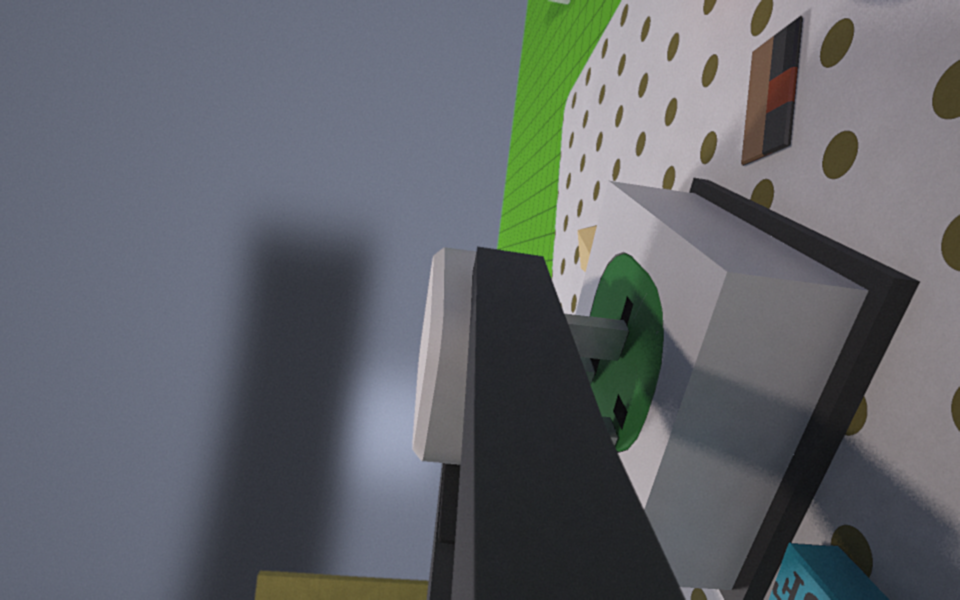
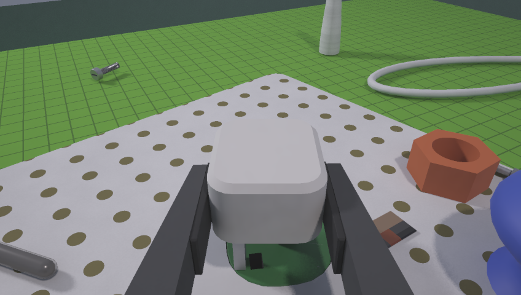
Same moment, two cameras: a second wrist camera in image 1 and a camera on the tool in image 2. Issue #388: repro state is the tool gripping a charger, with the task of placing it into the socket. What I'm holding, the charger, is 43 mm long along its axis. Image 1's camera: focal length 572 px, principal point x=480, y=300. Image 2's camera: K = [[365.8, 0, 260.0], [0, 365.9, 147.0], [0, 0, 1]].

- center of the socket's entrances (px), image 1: x=616, y=347
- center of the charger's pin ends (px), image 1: x=613, y=368
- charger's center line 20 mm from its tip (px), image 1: x=526, y=358
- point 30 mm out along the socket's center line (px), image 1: x=484, y=333
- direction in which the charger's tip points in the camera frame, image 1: [0.99, 0.12, 0.12]
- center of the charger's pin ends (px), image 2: x=266, y=239
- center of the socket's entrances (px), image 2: x=277, y=235
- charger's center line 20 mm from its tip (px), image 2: x=266, y=200
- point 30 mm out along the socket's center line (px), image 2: x=278, y=174
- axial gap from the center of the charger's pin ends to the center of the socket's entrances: 0.1 mm
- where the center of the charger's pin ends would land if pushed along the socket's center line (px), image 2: x=266, y=240
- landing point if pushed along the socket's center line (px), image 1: x=613, y=368
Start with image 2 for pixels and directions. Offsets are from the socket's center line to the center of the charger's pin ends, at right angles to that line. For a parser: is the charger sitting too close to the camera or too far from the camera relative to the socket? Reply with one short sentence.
It is too close to the camera.
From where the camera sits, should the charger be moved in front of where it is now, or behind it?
behind
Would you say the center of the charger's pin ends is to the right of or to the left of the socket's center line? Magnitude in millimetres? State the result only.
4.0 mm left
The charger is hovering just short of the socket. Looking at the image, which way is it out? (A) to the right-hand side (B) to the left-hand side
B
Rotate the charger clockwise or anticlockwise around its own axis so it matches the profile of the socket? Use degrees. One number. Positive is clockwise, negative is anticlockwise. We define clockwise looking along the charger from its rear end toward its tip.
-8
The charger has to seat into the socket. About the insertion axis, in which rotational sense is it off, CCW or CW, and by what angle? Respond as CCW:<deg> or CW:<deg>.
CW:8
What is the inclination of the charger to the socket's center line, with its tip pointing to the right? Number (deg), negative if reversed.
0
